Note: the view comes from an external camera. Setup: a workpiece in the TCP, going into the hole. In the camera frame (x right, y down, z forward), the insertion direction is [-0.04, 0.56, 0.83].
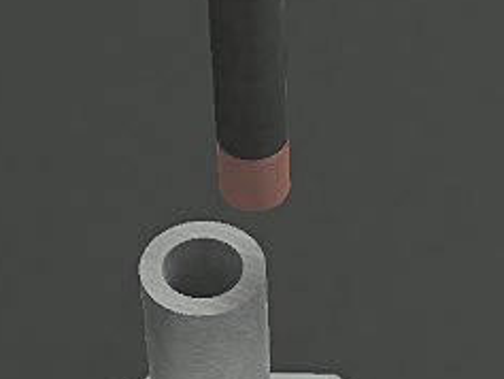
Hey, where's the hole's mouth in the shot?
(202, 267)
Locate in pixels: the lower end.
(254, 189)
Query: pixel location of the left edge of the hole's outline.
(162, 269)
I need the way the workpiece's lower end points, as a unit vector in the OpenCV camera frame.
[-0.04, 0.56, 0.83]
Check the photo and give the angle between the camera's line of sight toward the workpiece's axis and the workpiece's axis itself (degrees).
43.6°
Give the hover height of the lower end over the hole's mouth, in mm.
10.0 mm
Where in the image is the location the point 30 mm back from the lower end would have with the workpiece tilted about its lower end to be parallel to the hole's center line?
(248, 42)
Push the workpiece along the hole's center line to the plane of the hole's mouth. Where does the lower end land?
(256, 235)
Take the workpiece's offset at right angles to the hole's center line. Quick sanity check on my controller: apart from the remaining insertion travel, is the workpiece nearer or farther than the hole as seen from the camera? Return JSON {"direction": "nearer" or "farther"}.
{"direction": "farther"}
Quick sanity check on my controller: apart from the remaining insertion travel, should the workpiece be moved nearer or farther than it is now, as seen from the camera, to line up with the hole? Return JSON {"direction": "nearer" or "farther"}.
{"direction": "nearer"}
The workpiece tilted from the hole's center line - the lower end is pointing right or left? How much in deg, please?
0.0°
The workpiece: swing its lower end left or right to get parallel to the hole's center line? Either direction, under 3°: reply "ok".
ok
